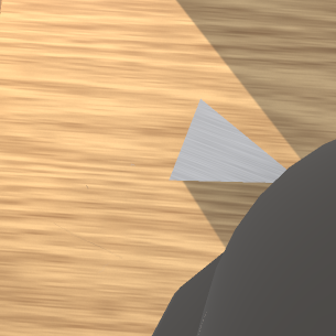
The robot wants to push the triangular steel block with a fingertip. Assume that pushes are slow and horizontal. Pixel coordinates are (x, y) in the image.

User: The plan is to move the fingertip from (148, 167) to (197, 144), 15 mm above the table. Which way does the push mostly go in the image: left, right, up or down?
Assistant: right

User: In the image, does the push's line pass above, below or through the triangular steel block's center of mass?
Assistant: Above it

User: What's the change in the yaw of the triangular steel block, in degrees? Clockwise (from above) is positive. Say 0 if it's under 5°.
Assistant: 15
